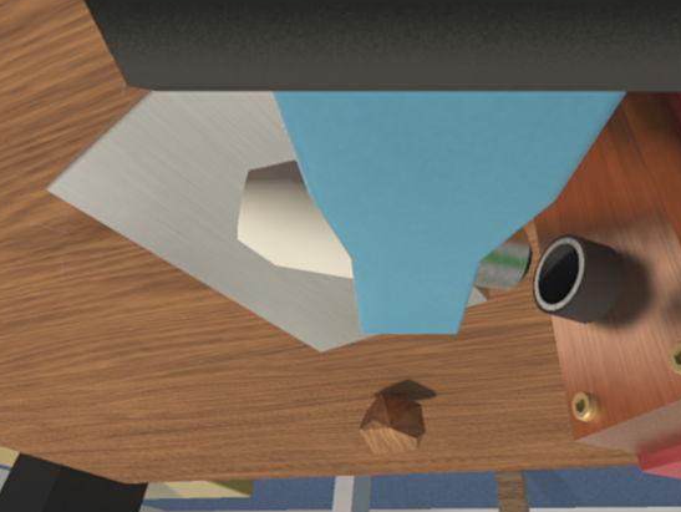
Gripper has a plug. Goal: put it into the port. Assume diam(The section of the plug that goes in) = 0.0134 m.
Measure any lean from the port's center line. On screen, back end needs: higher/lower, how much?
Higher, 5°
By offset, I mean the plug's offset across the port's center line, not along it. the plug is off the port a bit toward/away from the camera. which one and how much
toward, 2.9 mm
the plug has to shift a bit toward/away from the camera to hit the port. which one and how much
away, 2.9 mm
